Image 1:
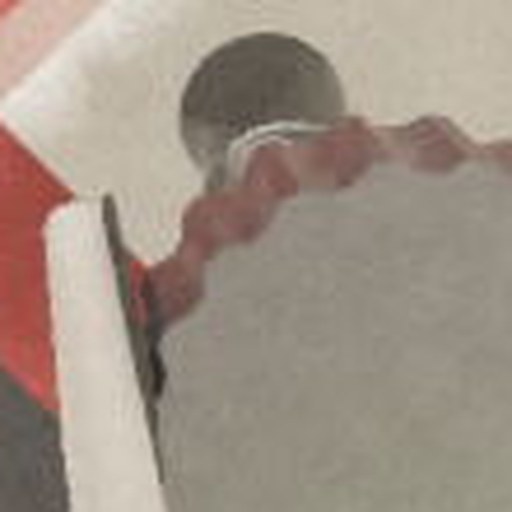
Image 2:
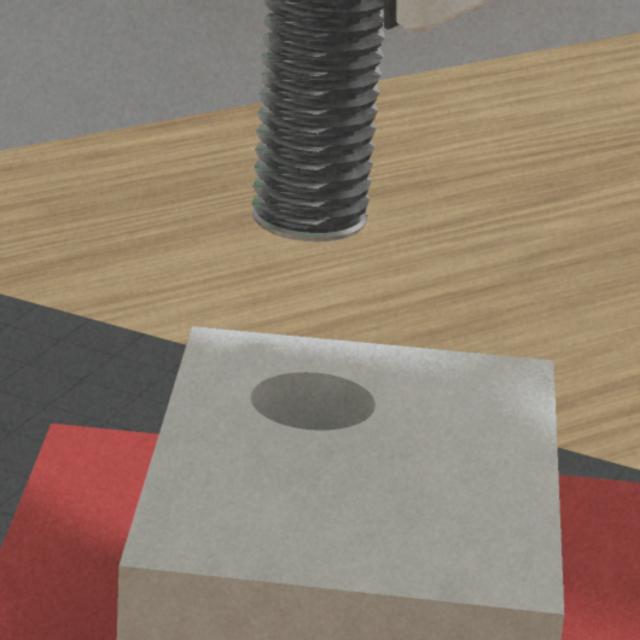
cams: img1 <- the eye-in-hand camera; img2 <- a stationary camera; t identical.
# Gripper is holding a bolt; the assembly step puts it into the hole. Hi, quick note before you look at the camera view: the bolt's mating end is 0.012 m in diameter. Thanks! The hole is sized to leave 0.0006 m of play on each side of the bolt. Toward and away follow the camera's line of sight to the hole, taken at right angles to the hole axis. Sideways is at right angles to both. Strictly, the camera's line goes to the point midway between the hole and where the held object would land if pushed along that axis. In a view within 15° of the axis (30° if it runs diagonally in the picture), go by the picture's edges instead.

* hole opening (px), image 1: (262, 115)
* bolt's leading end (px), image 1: (282, 200)
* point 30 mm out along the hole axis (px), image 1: (330, 229)
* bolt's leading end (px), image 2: (309, 220)
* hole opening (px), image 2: (312, 400)
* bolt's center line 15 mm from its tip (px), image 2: (320, 79)
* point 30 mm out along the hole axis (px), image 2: (332, 131)
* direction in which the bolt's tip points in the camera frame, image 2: [-0.03, 0.89, 0.45]
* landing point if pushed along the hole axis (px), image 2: (296, 396)
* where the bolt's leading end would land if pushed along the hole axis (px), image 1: (241, 127)
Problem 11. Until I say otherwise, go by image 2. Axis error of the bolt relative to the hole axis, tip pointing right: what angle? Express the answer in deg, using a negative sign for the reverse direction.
0
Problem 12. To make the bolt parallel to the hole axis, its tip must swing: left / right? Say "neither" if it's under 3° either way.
neither
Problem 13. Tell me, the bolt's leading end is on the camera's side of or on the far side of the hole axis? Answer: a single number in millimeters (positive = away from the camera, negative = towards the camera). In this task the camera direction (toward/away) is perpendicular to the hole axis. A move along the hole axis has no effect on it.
0.5
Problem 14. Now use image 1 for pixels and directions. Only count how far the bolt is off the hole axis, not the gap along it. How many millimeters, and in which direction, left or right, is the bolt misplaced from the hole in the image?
1.8 mm, left
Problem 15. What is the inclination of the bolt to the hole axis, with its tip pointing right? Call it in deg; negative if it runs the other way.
-1
